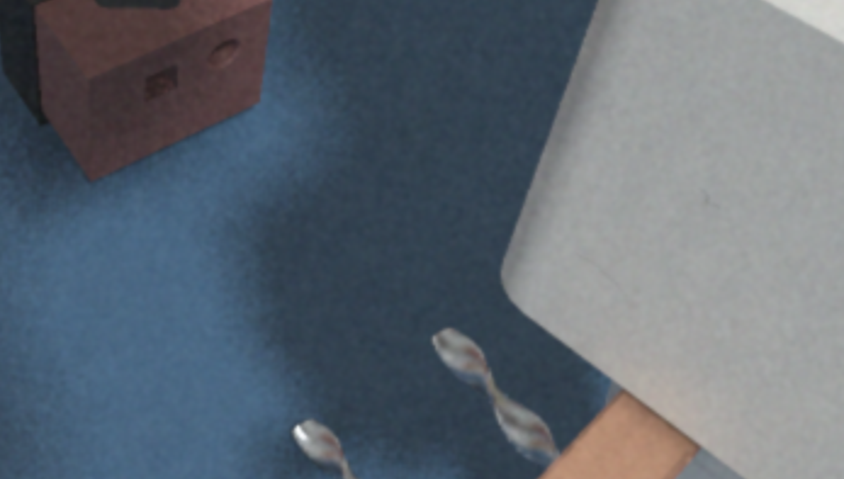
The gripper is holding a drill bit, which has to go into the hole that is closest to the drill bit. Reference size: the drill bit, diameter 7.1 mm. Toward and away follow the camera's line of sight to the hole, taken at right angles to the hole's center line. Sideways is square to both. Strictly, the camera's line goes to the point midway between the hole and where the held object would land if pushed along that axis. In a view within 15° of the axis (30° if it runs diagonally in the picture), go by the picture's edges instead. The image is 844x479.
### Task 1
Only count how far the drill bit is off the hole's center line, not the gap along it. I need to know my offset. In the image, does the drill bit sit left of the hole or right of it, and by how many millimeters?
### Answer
Left of it, 2.2 mm
